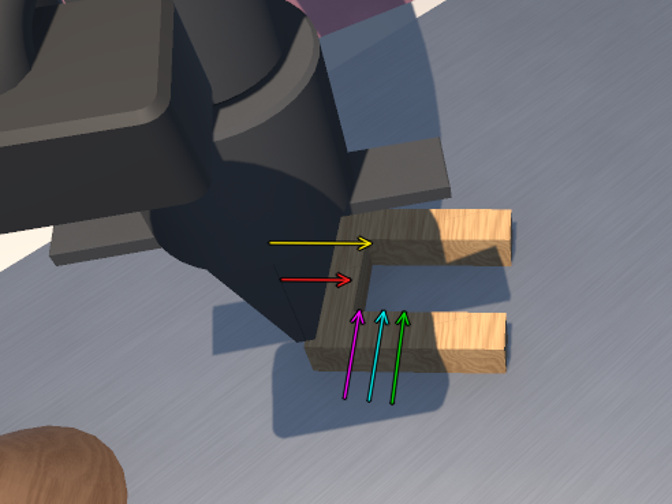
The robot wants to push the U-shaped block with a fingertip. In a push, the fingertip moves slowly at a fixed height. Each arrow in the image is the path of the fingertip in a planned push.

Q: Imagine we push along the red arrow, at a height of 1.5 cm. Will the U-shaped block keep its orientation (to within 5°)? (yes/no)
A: yes
